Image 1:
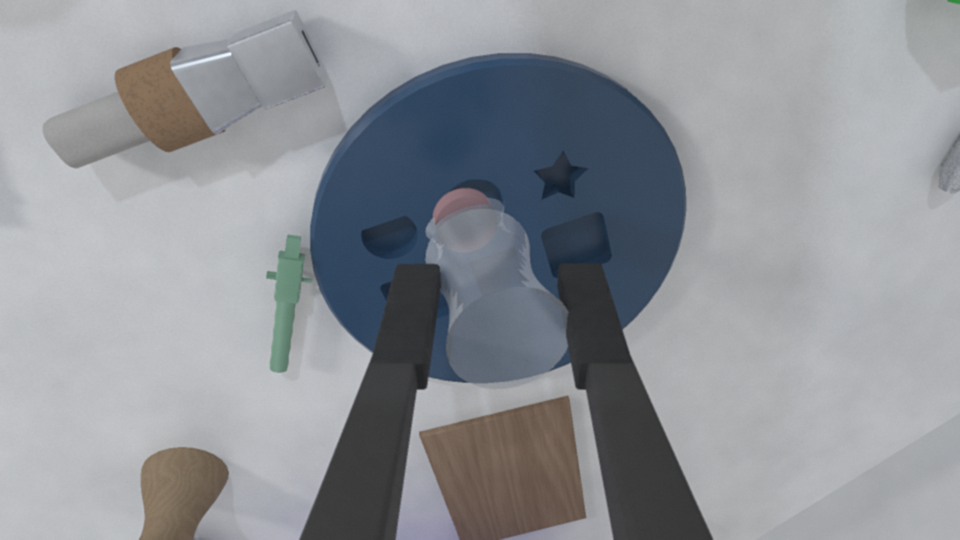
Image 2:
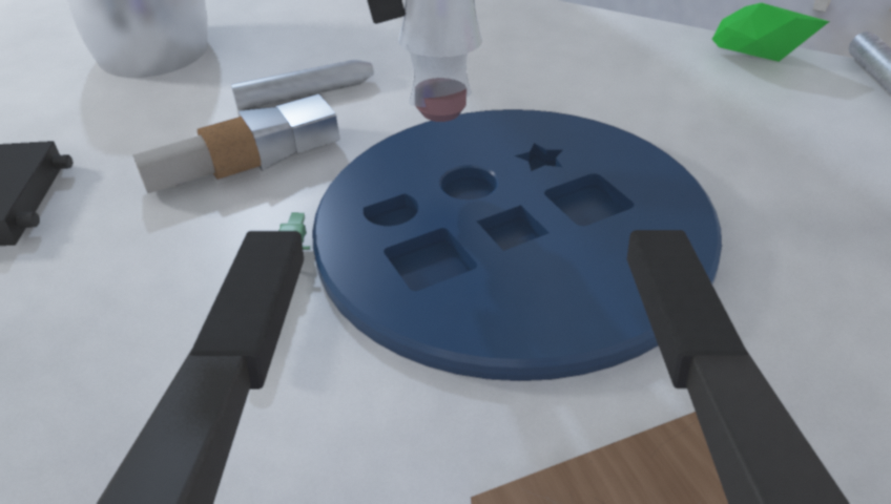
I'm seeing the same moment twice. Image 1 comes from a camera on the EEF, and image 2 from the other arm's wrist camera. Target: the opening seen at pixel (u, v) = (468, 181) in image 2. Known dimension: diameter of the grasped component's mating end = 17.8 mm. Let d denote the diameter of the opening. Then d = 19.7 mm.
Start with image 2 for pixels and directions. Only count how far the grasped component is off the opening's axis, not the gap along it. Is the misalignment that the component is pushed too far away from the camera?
Yes
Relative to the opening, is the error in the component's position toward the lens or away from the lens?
Away from the lens
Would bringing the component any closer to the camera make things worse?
No
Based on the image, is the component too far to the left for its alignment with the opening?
Yes
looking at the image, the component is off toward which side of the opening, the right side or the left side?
the left side
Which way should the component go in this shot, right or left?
It should go right.
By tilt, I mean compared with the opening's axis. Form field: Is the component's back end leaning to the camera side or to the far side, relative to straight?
The back end leans 3° to the far side.
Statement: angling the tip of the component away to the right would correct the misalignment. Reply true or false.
true
